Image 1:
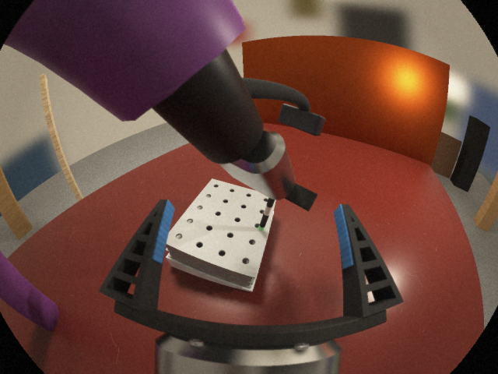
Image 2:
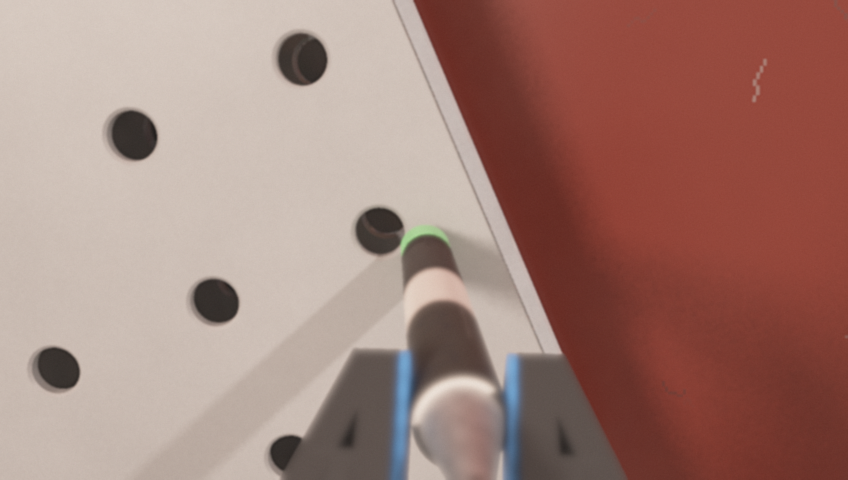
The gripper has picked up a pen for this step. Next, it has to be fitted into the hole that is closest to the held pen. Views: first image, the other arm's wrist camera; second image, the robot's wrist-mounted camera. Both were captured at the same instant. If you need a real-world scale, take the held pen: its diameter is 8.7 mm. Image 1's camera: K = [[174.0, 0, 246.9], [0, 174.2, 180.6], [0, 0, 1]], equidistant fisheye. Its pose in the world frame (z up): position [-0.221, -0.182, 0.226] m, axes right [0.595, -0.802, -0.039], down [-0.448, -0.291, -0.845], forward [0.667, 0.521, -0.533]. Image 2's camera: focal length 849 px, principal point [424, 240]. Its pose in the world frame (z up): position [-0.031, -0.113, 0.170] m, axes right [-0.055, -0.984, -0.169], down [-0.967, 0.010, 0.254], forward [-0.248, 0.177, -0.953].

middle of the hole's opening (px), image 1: [257, 225]
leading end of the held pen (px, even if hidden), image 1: [260, 229]
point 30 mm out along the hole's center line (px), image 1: [261, 212]
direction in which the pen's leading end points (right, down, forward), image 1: [-0.17, 0.79, 0.59]
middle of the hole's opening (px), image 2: [379, 232]
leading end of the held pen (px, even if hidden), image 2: [424, 247]
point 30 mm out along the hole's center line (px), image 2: [365, 270]
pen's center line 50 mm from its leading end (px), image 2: [441, 329]
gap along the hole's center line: 0.3 mm
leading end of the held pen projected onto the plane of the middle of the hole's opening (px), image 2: [424, 247]
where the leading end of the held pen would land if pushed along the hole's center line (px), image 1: [260, 229]
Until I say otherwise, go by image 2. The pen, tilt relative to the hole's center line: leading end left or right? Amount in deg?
left, 3°
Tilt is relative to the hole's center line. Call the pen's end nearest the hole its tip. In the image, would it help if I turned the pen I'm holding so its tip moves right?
Yes
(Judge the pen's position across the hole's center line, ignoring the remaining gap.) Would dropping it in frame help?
No
